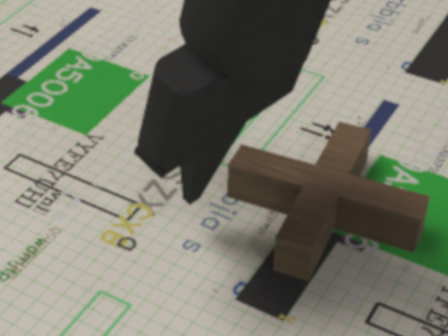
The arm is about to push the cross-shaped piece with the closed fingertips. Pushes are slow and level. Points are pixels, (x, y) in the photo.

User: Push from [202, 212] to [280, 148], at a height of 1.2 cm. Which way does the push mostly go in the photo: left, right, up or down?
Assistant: right

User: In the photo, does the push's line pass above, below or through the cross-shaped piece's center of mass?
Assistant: Above it

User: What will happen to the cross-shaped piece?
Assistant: It slides, and turns clockwise by about 40° (seen from above).
